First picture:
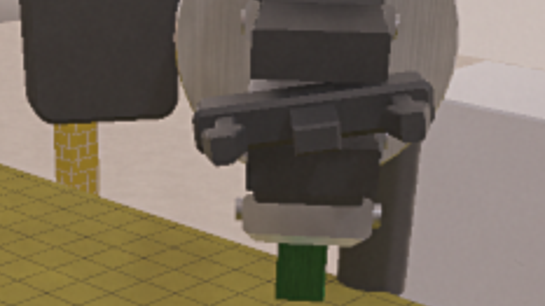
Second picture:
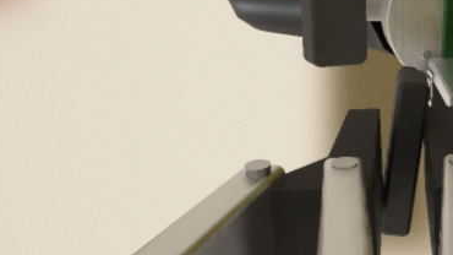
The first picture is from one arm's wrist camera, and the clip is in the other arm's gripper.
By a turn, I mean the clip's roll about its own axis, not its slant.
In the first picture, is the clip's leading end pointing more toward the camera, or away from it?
Toward

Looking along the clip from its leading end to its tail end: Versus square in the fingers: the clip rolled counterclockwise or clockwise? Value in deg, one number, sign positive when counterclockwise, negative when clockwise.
9
